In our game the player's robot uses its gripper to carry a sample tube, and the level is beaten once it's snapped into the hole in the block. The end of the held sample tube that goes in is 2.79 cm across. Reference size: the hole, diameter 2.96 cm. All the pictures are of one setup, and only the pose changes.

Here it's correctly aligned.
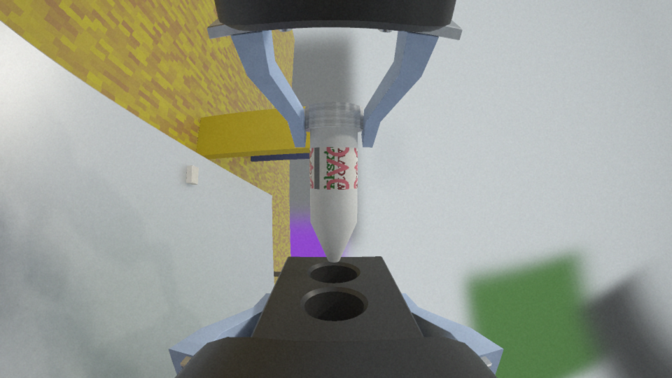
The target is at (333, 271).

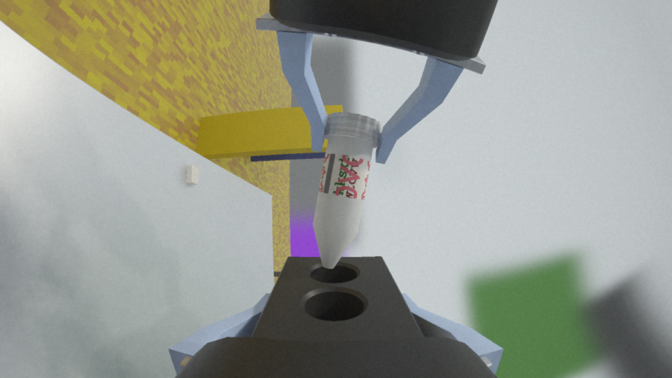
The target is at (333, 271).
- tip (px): (328, 266)
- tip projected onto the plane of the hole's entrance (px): (328, 271)

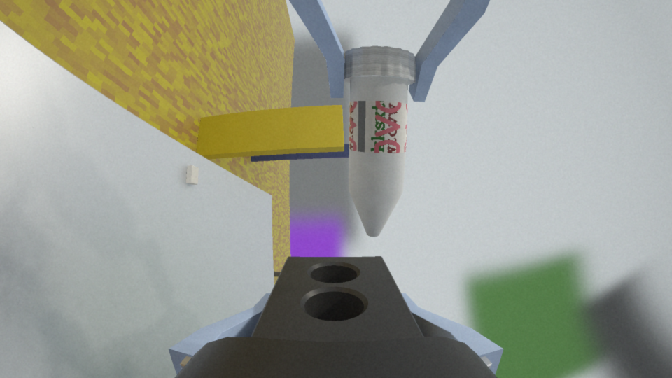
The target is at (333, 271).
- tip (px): (373, 234)
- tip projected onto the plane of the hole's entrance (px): (370, 282)

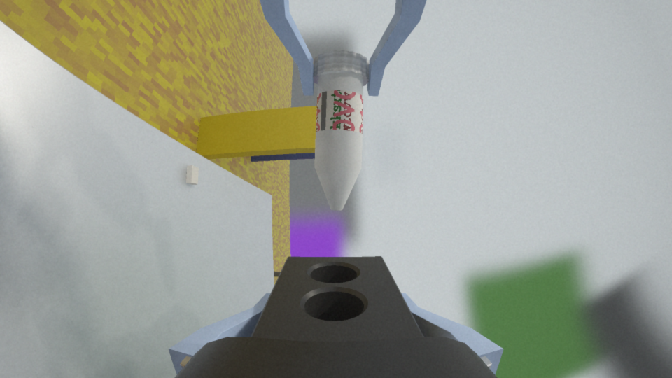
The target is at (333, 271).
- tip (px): (336, 209)
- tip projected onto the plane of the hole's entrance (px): (336, 270)
